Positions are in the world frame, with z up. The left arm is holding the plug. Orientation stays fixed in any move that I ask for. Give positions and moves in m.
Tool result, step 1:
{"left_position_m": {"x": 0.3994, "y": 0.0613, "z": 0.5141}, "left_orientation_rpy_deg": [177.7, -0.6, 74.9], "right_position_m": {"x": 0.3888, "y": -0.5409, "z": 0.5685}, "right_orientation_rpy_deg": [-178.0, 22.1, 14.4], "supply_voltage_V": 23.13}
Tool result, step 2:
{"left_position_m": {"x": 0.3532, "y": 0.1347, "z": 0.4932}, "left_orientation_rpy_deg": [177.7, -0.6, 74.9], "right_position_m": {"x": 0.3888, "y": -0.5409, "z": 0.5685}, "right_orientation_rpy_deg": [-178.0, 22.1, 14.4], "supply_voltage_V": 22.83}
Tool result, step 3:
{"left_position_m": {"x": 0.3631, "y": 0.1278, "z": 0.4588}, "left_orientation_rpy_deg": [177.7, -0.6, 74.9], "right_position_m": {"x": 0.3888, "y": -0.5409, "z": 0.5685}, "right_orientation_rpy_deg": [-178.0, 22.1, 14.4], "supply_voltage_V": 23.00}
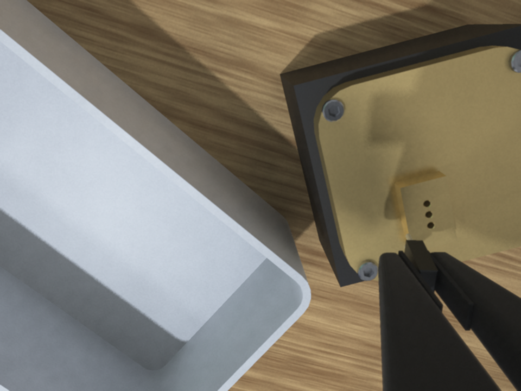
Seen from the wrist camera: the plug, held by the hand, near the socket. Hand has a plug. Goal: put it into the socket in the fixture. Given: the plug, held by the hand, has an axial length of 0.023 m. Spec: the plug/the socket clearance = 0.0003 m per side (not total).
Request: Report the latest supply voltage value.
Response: 23.00 V
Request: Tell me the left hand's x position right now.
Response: 0.3631 m
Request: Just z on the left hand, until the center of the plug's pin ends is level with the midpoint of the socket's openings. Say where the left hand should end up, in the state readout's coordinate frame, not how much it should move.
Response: {"x": 0.3631, "y": 0.1278, "z": 0.4514}
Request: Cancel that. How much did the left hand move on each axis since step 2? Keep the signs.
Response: {"x": 0.0099, "y": -0.0069, "z": -0.0344}
